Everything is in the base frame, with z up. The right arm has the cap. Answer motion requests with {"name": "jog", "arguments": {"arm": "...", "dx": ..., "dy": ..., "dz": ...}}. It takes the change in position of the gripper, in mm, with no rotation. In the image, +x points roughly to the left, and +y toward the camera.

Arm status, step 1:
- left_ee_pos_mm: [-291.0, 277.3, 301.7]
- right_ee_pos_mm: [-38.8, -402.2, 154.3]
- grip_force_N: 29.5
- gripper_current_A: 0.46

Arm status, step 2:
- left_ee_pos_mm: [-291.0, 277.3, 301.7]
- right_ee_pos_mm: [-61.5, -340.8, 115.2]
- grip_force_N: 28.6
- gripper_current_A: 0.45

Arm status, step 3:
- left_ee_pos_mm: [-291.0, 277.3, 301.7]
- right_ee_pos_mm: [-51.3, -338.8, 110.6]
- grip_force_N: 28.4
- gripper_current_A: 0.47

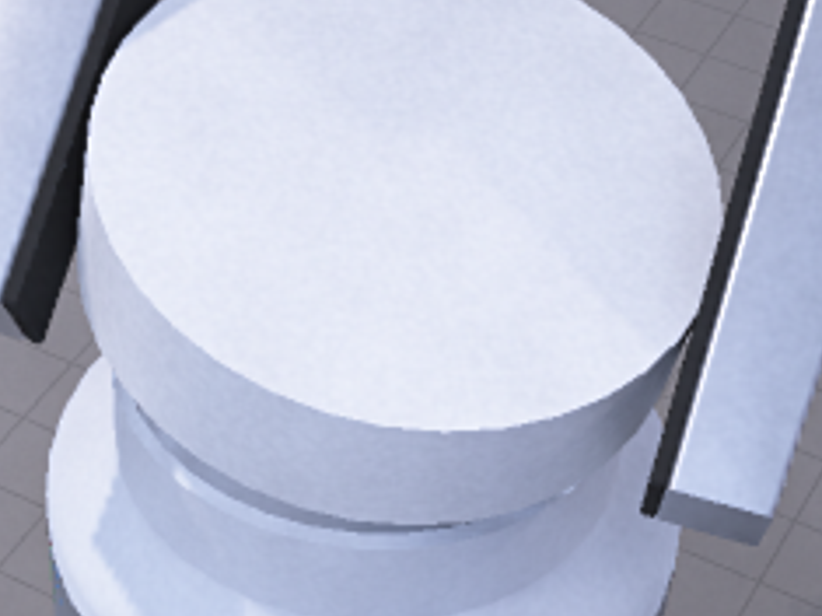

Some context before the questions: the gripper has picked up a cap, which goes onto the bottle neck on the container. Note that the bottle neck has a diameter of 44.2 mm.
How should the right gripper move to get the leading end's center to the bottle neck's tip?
{"name": "jog", "arguments": {"arm": "right", "dx": 0.2, "dy": 0.2, "dz": -8.3}}
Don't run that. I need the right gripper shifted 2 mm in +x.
{"name": "jog", "arguments": {"arm": "right", "dx": 2.0, "dy": 0.0, "dz": 0.0}}
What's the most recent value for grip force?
28.4 N
